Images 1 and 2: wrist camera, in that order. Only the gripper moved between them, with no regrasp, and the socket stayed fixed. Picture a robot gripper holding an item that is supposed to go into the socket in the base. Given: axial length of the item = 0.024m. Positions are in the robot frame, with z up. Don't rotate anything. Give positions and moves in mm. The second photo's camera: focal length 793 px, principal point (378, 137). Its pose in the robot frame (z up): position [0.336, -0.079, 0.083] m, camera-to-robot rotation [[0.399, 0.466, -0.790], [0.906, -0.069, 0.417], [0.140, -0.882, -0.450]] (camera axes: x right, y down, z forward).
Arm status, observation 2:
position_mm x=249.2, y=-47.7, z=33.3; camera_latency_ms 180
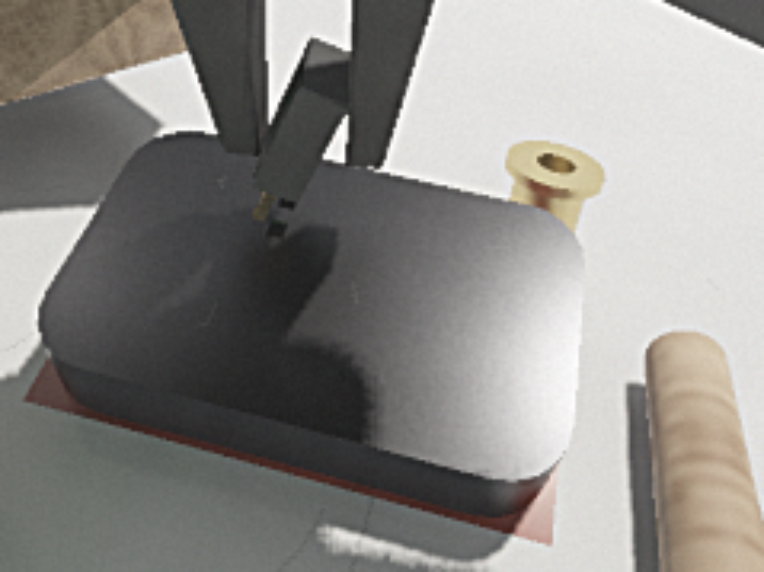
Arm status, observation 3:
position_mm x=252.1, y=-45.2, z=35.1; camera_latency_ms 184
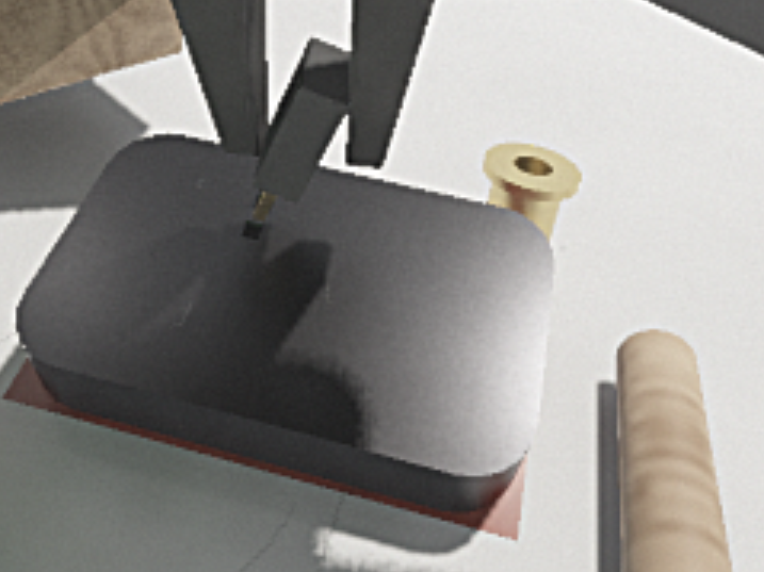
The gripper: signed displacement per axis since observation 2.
x=2.9, y=2.5, z=1.8

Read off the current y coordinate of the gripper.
-45.2 mm

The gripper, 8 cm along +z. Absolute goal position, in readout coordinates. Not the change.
x=252.1, y=-45.2, z=115.1
